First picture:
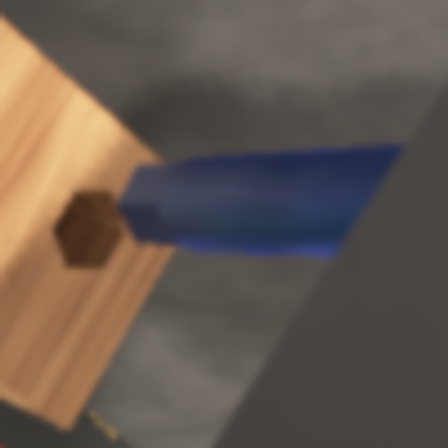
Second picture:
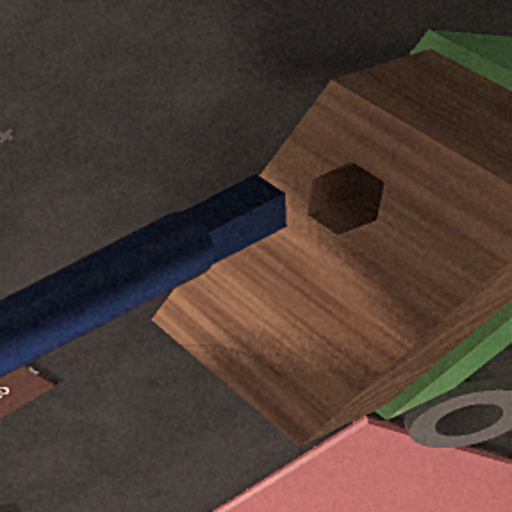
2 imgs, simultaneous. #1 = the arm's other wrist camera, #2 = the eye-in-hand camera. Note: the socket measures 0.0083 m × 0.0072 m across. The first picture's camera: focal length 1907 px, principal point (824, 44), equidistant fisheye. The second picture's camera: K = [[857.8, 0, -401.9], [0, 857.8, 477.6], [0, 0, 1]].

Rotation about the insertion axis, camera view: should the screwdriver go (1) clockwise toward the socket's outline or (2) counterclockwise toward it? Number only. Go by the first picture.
1

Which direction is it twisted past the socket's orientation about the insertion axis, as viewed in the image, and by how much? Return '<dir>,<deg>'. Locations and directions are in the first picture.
counterclockwise,2

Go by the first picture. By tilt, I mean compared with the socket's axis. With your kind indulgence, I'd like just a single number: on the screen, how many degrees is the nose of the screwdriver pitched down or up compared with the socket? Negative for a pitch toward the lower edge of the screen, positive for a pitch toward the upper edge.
-7°

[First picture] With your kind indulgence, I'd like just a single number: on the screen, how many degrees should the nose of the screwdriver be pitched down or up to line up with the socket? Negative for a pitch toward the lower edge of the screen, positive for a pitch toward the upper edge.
+7°

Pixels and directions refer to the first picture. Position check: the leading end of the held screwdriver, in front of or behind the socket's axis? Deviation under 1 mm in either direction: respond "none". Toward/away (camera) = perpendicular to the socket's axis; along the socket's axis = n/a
none

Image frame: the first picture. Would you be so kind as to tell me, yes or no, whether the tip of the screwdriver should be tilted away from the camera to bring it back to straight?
No

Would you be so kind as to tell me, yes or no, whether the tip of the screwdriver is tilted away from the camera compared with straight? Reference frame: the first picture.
Yes

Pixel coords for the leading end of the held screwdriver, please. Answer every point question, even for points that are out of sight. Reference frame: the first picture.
(154, 205)

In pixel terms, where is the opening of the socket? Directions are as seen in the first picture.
(89, 229)

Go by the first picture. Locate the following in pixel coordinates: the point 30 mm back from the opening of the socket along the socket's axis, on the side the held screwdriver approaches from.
(298, 297)

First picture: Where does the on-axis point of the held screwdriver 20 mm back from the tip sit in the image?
(256, 203)

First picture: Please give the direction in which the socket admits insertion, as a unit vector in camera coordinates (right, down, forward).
[-0.82, -0.11, 0.56]

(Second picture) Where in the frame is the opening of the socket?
(344, 199)

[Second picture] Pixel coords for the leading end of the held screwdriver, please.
(261, 204)

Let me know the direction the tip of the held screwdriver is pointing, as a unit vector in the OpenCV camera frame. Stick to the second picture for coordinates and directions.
[0.89, -0.46, 0.01]

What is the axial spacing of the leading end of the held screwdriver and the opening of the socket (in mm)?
8.1

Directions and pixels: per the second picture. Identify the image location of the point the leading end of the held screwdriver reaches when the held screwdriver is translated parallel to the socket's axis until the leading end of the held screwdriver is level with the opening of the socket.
(310, 187)

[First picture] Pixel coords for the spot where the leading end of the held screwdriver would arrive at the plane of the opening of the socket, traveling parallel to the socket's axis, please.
(103, 189)
